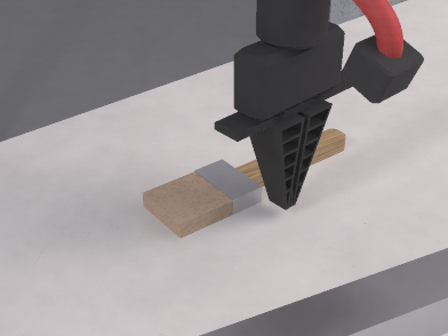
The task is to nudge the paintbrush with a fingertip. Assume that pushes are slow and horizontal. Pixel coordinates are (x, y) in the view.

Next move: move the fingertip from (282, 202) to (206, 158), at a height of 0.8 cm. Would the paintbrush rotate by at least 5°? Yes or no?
No
